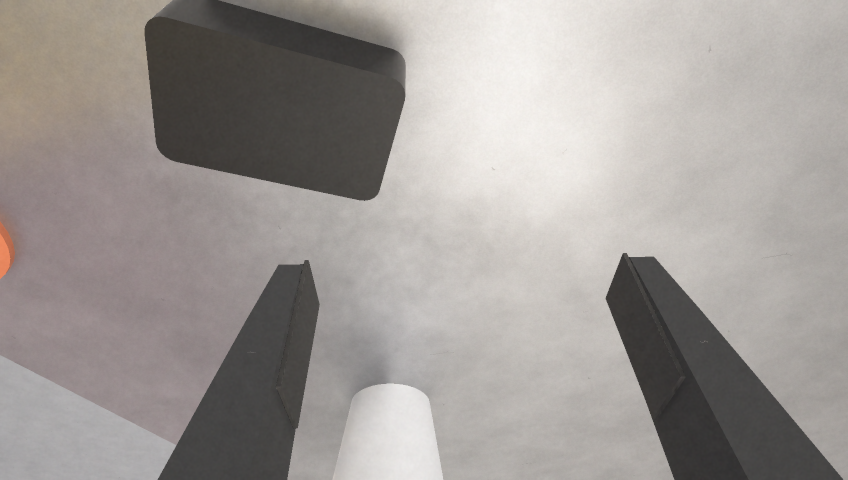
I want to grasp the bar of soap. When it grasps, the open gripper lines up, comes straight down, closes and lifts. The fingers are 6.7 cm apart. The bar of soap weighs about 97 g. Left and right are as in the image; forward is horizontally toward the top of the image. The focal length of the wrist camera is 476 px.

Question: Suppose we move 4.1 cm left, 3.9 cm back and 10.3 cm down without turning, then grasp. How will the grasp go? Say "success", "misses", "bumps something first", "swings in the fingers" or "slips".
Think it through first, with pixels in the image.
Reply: Open fingertips: (269, 167) and (423, 164)
Their height above the table: 1.0 cm
Way in: a finger hits the bar of soap at (258, 178).
Answer: bumps something first
